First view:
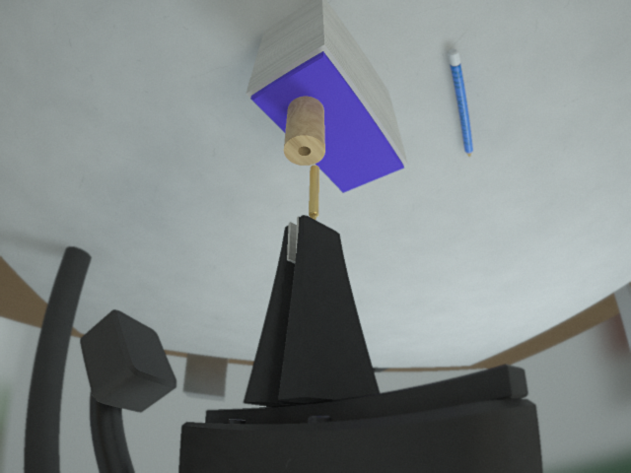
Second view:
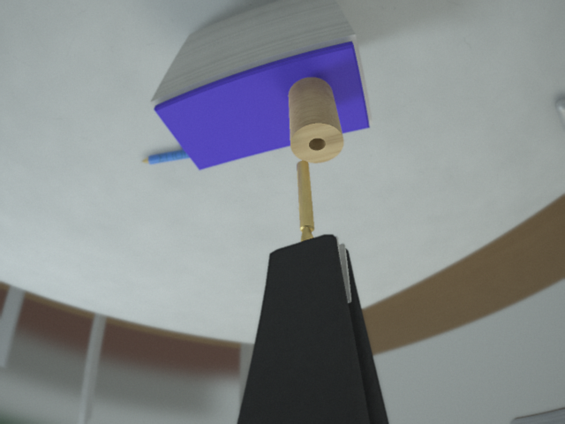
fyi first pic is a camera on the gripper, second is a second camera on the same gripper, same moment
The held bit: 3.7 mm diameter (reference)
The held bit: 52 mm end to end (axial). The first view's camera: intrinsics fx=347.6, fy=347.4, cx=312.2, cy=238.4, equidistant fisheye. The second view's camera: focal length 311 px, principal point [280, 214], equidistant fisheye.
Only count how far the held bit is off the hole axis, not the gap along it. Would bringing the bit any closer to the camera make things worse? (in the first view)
No

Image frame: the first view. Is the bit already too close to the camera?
No

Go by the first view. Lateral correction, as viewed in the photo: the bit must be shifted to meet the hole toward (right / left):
Left
